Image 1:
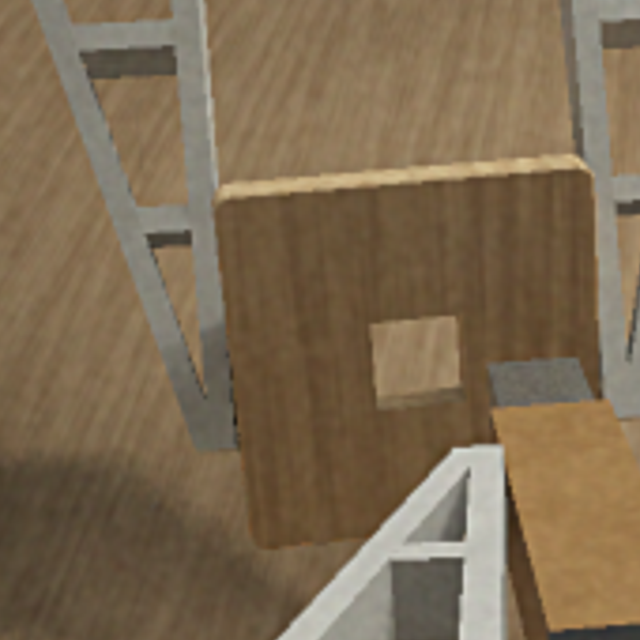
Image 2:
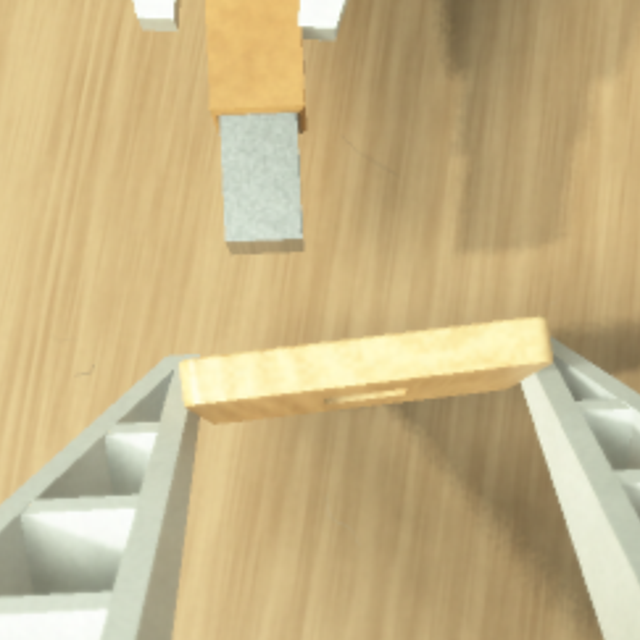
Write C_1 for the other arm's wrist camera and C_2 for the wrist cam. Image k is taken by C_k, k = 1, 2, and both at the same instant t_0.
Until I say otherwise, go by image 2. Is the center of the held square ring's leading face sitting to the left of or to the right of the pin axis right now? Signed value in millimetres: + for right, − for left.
11.7

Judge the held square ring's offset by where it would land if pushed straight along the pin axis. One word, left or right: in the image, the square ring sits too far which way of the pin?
right

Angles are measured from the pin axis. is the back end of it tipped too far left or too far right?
right

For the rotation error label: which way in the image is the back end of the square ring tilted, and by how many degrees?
Right, 4°

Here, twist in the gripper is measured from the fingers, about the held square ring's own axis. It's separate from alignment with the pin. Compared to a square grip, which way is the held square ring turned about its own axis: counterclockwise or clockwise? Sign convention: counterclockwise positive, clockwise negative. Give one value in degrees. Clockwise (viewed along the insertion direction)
0

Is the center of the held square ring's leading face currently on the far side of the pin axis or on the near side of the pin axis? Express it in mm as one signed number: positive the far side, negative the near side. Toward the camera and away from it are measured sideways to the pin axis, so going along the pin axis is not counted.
-0.5
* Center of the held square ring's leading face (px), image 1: (419, 363)
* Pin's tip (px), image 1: (533, 402)
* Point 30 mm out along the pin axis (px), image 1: (506, 319)
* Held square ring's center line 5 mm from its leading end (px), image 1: (413, 349)
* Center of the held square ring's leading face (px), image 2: (360, 356)
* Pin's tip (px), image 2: (265, 247)
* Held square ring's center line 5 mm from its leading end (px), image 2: (364, 393)
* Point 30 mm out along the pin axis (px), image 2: (276, 473)
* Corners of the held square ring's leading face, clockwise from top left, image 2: (176, 359), (550, 314), (502, 353), (210, 388)
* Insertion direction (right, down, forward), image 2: [-0.05, -1.00, 0.03]
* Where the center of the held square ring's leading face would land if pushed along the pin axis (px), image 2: (354, 242)
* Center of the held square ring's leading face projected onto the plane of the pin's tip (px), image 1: (427, 407)
